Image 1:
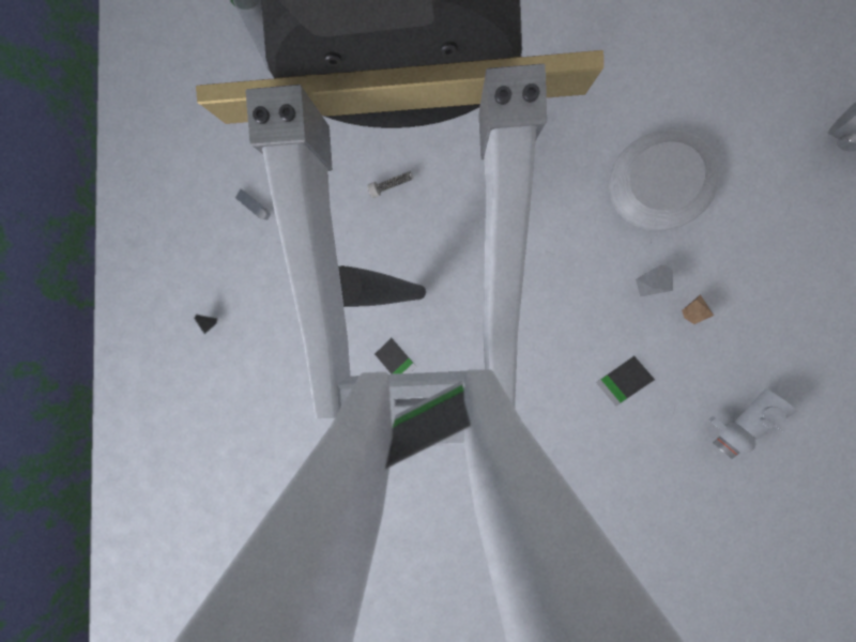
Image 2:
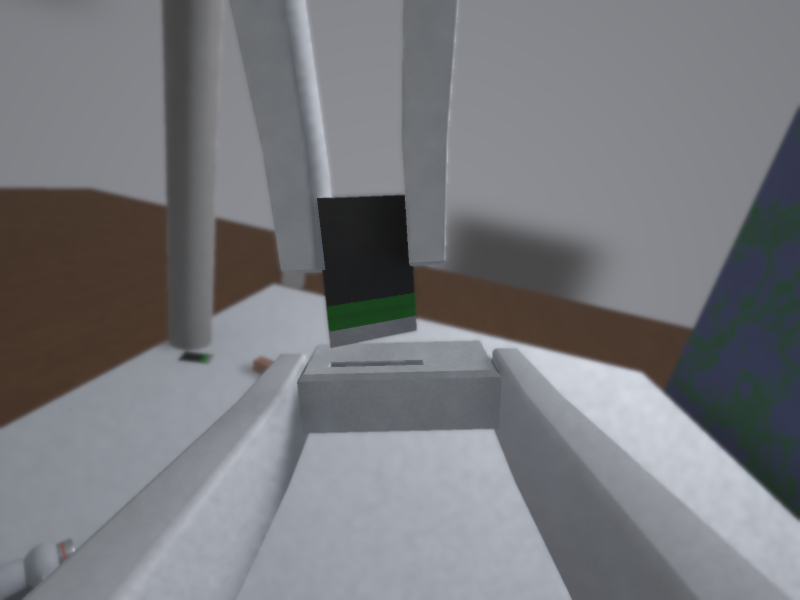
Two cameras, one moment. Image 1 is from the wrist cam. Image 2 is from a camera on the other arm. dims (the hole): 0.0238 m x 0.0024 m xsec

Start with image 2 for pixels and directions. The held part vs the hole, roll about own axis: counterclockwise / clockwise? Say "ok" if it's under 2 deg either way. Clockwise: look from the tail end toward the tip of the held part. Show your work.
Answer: Across its tip, its midline runs from (330, 347) to (416, 330)
Matched to the hole, that would run from (329, 341) to (421, 335)
So it's rolled about 25° counterclockwise
Answer: counterclockwise

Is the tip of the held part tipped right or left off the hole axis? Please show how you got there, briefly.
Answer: Tip at (375, 338)
30 mm back along its center line: (365, 214)
If it were straight, that would be at (369, 214)
The difference has a component of 3.8 px left
At about 4.41 px/mm, that's 3.8 / 4.41 = 0.9 mm
Its tail end leans asin(0.9 / 30) = 2° that way, so its tip points right
Answer: right

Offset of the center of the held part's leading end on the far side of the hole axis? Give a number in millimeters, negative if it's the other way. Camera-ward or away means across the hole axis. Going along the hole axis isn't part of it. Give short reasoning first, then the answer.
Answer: Image 2: tip at (375, 338), hole at (376, 363)
Image 1: tip at (429, 399), hole at (431, 401)
Let g be the gap along the axis, d the offset away from image 2's camera, and s the offset to the right in image 2
s ≈ 0.1 mm
In image 2 it looks 6.1 mm out along the axis: 0.9 g + 0.43 d = 6.1
In image 1 it looks -0.3 mm out along the axis: 0.25 g + 0.93 d + 0.28 s = -0.3
Solving: g = 8.0 mm, d = -2.5 mm
Answer: -2.5

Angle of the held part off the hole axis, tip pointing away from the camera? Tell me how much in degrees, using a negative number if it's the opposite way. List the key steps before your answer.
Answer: If it were straight, the held part would be seen about 68° from end-on
It's seen about 72° from end-on
Its tail end leans 72 - 68 = 4° away from the camera, so its tip points toward the camera
Answer: -4

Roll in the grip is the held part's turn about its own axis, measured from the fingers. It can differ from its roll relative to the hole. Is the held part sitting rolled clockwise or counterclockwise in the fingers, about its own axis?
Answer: counterclockwise

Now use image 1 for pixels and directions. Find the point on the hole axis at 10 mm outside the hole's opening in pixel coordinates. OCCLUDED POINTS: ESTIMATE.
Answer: (430, 409)

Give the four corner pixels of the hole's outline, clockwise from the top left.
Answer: (394, 399), (468, 396), (468, 403), (395, 406)

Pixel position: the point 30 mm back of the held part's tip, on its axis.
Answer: (427, 439)

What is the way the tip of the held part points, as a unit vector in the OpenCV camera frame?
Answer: [0.01, -0.11, 0.99]

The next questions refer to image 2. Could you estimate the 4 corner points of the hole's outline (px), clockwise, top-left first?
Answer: (331, 362), (421, 360), (422, 364), (329, 366)

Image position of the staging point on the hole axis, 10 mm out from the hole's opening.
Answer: (374, 327)

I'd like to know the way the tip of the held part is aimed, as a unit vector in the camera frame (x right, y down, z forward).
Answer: [0.06, 0.97, 0.22]

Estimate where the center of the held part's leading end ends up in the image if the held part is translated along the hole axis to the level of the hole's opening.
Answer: (376, 367)

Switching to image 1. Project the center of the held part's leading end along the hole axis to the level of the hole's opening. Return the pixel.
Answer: (430, 393)
